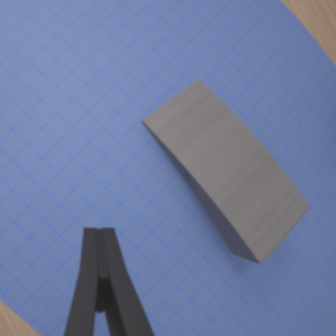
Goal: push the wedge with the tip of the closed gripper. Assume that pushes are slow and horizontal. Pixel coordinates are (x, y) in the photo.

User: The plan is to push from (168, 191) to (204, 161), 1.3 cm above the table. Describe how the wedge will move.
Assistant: It slides, and turns clockwise by about 20° (seen from above).
